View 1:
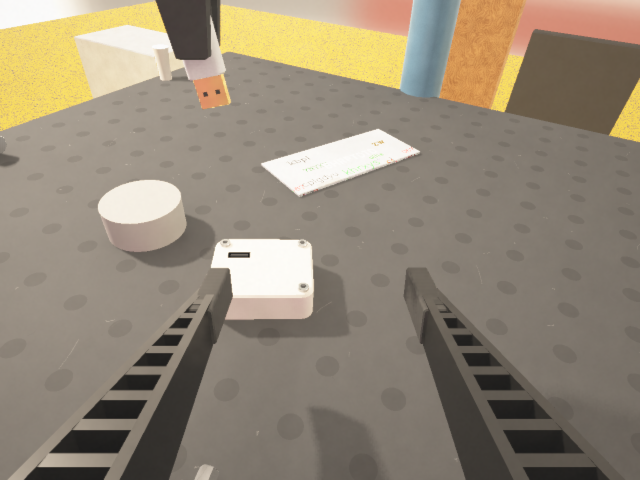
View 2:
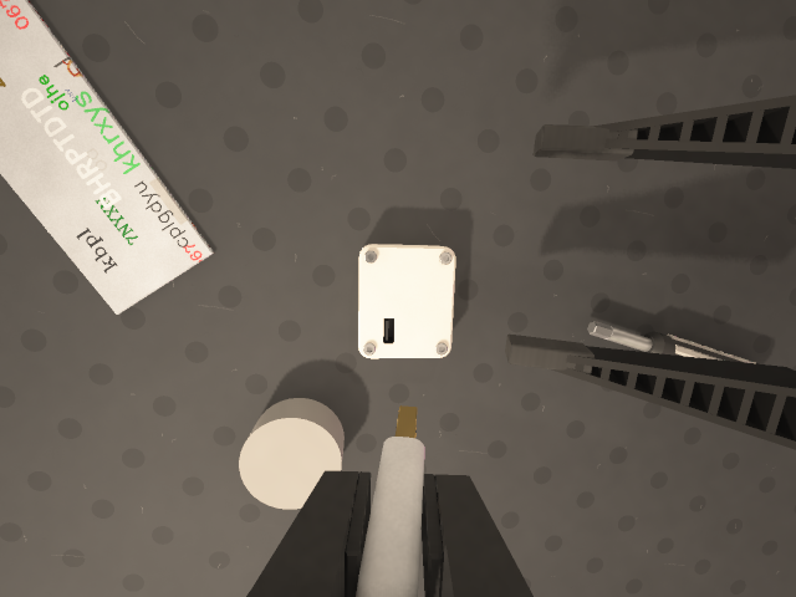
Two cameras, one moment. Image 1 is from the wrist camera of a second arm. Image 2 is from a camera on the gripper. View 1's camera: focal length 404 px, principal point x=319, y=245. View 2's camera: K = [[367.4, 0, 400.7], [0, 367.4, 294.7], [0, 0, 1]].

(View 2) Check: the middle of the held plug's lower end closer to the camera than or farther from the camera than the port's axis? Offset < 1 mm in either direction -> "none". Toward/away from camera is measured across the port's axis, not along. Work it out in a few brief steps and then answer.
View 2: tip at x=407, y=424, port at x=388, y=330
View 1: tip at x=216, y=106, port at x=239, y=254
Let g be the gap along the axis, d the offset away from view 2's camera, and s the offset to the right in view 2
s ≈ -0.8 mm
In view 2 it looks 24.5 mm out along the axis: 0.26 g + 0.97 d + 0.01 s = 24.5
In view 1 it looks 64.2 mm out along the axis: 0.75 g - 0.04 d - 0.66 s = 64.2
Solving: g = 85.0 mm, d = 2.5 mm
So: farther

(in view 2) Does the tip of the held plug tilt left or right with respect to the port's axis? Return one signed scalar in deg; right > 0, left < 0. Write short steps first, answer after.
Tip at x=407, y=424
30 mm back along its center line: x=394, y=538
If it were straight, that would be at x=426, y=510
The difference has a component of 37.7 px left
At about 5.59 px/mm, that's 37.7 / 5.59 = 6.7 mm
Its tail end leans asin(6.7 / 30) = 13° that way, so its tip points right
So: 13

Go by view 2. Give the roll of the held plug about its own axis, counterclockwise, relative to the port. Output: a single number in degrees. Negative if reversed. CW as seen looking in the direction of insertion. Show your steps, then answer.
Across its tip, its midline runs from x=398, y=423 to x=416, y=425
Matched to the port, that would run from x=398, y=423 to x=416, y=425
So it's rolled about 0°
So: 0

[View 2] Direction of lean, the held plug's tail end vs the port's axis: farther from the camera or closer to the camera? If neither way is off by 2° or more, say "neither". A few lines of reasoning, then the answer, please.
Tip at x=407, y=424
30 mm back along its center line: x=394, y=538
If it were straight, that would be at x=426, y=510
The difference has a component of 24.7 px farther from the camera
At about 4.87 px/mm, that's 24.7 / 4.87 = 5.1 mm
Its tail end leans asin(5.1 / 30) = 10° that way, so its tip points closer to the camera
So: farther

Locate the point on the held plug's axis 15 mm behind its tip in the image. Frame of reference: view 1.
x=205, y=68

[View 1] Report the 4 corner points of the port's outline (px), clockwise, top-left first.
x=228, y=251, x=250, y=251, x=250, y=258, x=227, y=257

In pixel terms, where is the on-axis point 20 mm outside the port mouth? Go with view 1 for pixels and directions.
x=236, y=226

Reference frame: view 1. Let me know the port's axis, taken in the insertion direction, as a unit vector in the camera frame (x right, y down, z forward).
[-0.05, 0.76, 0.64]

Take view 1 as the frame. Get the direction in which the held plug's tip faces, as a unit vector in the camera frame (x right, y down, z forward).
[0.18, 0.85, 0.50]

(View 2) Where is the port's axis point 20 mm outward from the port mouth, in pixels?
x=391, y=342

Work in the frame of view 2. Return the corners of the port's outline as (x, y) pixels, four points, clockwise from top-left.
x=383, y=318, x=394, y=318, x=393, y=343, x=383, y=343

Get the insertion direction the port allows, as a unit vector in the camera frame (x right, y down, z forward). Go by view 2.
[-0.09, -0.16, 0.98]

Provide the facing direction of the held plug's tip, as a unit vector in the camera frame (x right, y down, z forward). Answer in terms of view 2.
[0.09, -0.37, 0.93]

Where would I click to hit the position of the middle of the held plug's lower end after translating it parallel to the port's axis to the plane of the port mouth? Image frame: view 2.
x=388, y=336

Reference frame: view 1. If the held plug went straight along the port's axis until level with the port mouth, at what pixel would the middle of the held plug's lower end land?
x=234, y=254

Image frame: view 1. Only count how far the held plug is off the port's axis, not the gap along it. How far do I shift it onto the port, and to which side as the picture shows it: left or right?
2.5 mm to the right
